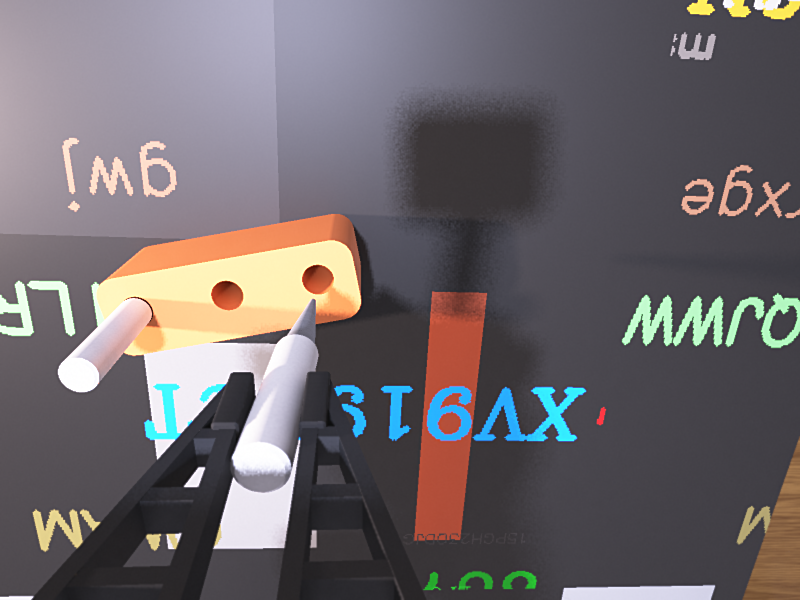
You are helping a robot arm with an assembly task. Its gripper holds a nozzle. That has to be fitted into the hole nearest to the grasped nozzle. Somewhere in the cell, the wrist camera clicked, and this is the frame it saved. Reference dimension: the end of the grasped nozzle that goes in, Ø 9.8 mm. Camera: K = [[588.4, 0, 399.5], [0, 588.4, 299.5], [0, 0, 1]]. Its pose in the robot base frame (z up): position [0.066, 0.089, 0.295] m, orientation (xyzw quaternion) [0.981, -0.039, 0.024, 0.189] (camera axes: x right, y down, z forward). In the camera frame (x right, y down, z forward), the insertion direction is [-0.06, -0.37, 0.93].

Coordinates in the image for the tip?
(313, 301)
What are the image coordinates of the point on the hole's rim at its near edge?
(321, 264)
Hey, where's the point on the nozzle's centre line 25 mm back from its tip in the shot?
(303, 332)
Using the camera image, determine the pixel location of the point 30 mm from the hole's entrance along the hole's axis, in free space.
(312, 309)
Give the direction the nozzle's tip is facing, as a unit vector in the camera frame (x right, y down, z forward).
[-0.02, -0.37, 0.93]
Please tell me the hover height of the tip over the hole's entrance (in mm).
30.5
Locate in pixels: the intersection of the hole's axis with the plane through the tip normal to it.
(311, 310)
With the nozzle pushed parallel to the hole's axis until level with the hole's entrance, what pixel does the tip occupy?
(319, 271)
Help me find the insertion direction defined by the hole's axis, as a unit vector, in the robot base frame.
[0.00, 0.00, -1.00]
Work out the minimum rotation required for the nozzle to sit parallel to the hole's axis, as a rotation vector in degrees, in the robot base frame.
[0, 2, 0]
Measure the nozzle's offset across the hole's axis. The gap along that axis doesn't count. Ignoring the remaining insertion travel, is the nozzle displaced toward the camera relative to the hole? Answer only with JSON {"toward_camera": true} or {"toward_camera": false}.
{"toward_camera": true}
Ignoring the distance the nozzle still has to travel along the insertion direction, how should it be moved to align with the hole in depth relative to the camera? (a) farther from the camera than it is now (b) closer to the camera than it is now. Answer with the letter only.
a
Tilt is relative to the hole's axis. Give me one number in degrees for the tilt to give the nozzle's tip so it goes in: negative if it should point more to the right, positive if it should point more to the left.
+2°
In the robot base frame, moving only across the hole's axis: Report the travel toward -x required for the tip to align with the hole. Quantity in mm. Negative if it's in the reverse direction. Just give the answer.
0.8
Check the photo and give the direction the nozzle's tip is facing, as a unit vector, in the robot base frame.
[0.04, -0.01, -1.00]
